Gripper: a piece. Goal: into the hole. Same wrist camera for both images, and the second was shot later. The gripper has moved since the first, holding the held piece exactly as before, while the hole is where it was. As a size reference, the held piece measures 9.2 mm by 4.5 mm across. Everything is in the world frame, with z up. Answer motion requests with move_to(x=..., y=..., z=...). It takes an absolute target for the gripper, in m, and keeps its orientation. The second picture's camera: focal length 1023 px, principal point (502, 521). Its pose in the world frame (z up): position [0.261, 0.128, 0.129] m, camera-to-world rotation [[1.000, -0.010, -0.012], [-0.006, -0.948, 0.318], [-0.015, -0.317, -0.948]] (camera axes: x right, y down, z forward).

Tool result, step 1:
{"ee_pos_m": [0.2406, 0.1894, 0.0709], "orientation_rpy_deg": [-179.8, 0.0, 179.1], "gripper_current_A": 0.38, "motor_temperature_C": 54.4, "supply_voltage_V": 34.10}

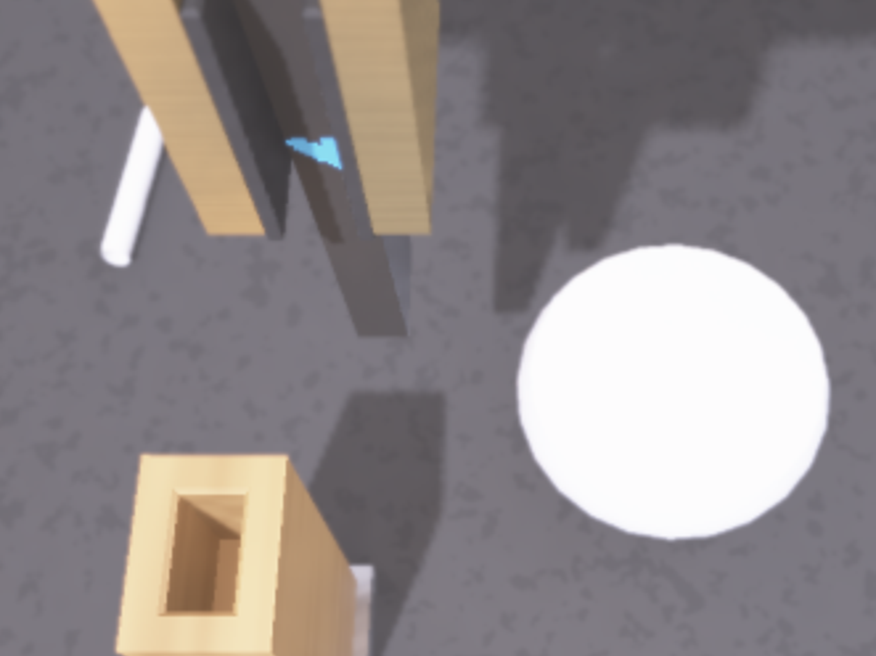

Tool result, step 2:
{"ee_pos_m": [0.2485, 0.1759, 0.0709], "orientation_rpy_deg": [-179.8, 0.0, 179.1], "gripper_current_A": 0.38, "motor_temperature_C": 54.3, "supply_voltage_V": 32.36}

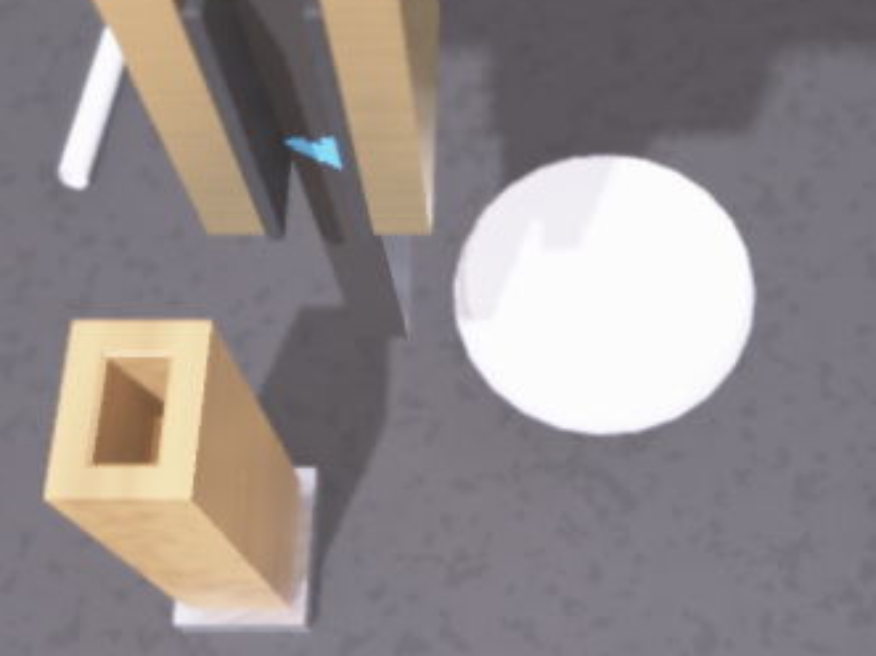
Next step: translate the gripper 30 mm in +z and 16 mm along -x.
move_to(x=0.2325, y=0.1759, z=0.1009)
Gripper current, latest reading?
0.38 A
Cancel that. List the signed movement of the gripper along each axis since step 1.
[0.0079, -0.0135, 0.0000]
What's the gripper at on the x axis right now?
0.2485
